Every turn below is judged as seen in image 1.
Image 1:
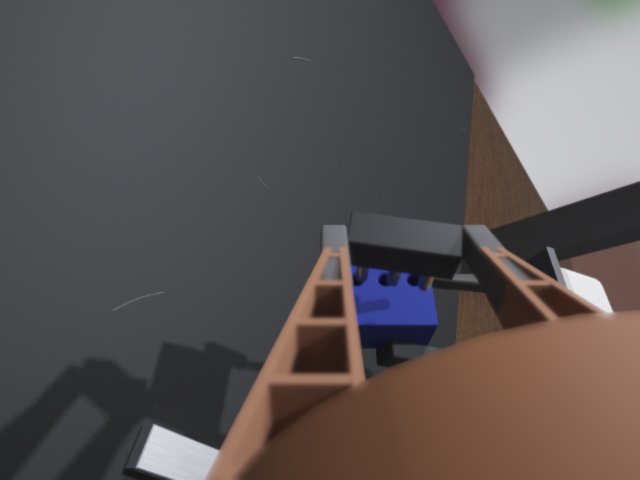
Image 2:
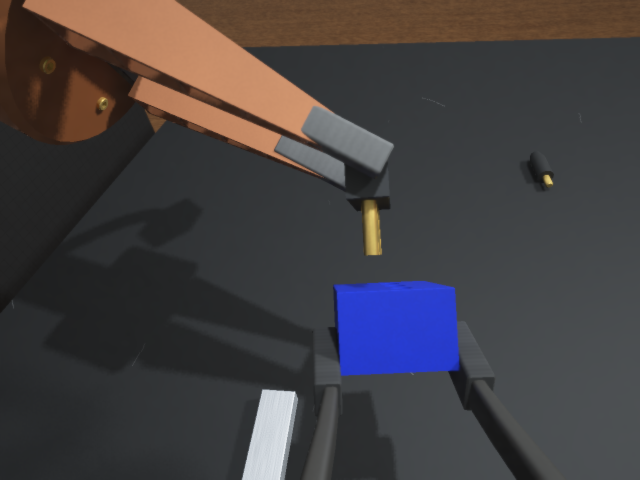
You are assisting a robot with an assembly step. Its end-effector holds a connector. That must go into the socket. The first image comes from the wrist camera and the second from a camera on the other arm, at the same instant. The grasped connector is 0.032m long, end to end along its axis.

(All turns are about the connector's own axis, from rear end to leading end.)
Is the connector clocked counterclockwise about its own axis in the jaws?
no
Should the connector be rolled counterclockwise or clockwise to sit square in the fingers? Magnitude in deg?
counterclockwise, 9.5°
